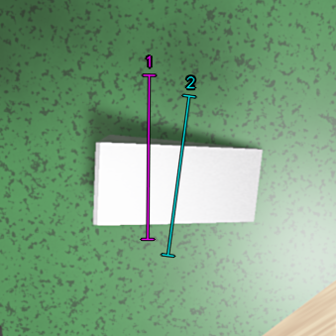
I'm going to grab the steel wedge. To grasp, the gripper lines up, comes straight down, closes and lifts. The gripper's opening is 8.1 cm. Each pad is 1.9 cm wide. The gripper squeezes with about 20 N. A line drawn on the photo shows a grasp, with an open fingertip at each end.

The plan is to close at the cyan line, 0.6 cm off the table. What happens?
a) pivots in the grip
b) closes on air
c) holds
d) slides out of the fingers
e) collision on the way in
c
